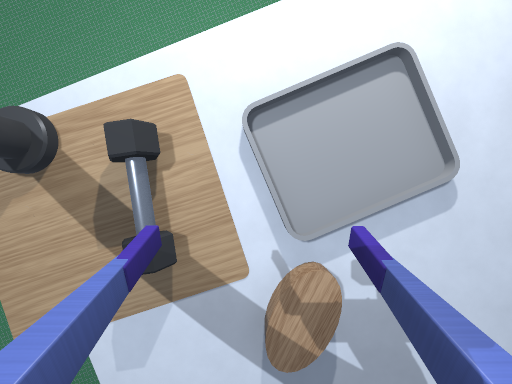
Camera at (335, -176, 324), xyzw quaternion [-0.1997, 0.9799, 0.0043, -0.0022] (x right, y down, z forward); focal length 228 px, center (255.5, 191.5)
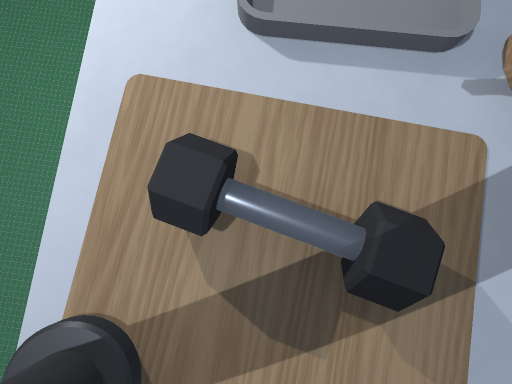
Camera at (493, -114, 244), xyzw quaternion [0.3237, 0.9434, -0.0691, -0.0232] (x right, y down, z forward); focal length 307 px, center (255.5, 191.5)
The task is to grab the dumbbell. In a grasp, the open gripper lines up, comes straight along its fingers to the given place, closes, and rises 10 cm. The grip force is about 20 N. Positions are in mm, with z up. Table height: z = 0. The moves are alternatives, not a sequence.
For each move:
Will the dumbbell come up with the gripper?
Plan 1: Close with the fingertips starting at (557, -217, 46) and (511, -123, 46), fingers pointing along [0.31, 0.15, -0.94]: No.
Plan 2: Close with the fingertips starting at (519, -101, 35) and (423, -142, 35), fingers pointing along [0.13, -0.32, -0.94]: No.
